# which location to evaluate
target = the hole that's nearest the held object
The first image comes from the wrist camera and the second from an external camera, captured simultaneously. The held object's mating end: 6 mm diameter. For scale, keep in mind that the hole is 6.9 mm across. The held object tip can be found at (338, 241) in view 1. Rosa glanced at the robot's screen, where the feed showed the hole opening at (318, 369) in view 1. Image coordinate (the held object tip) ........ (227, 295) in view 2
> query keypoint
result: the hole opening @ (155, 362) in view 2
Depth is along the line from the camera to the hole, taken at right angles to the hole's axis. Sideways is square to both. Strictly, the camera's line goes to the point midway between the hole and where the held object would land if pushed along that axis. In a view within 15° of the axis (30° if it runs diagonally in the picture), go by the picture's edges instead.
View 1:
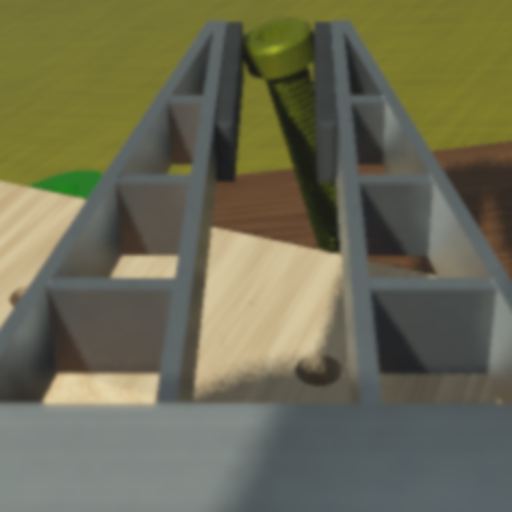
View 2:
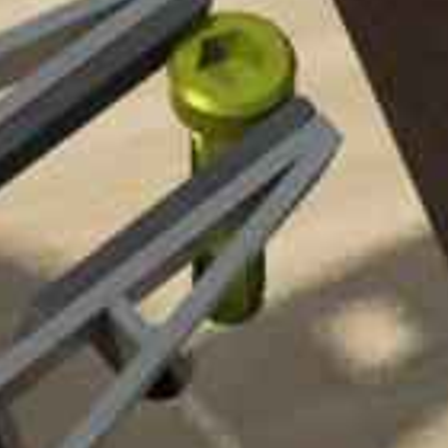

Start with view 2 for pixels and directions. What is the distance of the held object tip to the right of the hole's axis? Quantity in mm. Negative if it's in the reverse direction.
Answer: +2.4
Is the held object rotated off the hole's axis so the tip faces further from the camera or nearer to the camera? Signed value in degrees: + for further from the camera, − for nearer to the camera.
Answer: -4
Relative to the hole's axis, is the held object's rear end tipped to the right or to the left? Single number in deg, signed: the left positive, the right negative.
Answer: +15
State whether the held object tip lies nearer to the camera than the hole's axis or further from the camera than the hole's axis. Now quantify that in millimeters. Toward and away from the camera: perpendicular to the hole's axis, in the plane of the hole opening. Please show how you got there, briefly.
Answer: View 2: tip at (227, 295), hole at (155, 362)
View 1: tip at (338, 241), hole at (318, 369)
Let g be the gap along the axis, d the offset away from view 2's camera, and s the offset to the right in view 2
s ≈ 2.4 mm
In view 2 it looks 7.6 mm out along the axis: 0.37 g + 0.93 d - 0.01 s = 7.6
In view 1 it looks 17.2 mm out along the axis: 0.76 g + 0.6 d + 0.24 s = 17.2
Solving: g = 22.5 mm, d = -0.7 mm
So: 0.7 mm nearer
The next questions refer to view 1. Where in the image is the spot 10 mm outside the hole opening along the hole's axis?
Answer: (319, 314)
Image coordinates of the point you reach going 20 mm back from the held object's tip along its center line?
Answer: (300, 118)
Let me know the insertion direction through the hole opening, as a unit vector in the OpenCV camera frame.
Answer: [0.00, 0.91, 0.42]
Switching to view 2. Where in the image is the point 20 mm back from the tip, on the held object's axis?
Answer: (230, 156)
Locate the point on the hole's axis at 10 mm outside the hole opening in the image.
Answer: (177, 324)
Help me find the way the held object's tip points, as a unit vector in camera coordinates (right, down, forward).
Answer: [0.10, 0.64, 0.76]
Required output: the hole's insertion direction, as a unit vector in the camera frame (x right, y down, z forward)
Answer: [-0.08, 0.48, 0.87]
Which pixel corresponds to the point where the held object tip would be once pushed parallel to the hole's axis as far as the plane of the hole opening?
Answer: (174, 384)
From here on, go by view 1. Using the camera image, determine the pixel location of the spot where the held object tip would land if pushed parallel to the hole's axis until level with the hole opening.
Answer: (335, 369)
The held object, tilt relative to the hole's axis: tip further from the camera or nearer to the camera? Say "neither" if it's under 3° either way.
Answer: neither
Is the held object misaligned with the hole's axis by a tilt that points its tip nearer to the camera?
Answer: no
